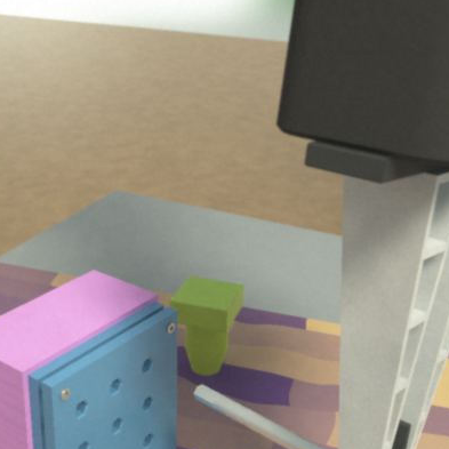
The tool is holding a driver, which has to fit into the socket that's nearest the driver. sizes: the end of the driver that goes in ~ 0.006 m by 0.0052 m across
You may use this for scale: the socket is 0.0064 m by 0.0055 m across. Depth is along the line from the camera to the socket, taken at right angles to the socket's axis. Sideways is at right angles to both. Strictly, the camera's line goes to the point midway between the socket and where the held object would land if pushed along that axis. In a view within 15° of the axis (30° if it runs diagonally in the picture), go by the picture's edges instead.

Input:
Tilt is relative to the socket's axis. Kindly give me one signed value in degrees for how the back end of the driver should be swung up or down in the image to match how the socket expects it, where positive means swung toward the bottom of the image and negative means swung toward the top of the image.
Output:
-3°

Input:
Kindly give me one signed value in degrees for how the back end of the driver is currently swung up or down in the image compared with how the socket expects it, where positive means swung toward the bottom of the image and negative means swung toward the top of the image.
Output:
+3°

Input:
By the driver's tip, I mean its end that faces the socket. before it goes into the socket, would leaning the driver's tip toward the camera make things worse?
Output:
no

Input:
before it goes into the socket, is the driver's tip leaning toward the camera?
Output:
no

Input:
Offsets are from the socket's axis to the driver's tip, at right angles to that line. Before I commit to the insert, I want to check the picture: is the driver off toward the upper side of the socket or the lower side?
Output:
It's off toward the lower side in the picture.

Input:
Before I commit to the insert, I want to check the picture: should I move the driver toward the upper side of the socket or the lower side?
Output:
Move it toward the upper side in the picture.

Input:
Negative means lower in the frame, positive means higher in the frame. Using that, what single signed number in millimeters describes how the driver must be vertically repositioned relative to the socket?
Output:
+0.8 mm
